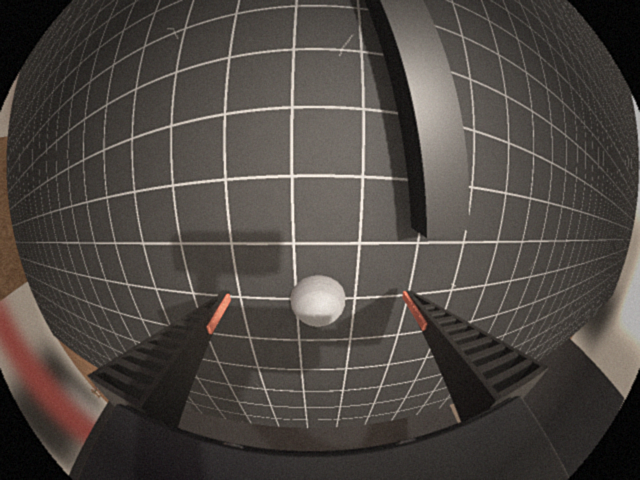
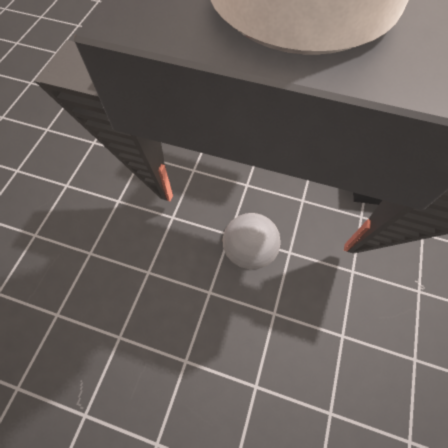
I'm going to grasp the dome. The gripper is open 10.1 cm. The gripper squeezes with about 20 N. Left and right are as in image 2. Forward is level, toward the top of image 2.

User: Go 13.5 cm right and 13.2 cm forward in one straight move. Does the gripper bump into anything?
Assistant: Yes
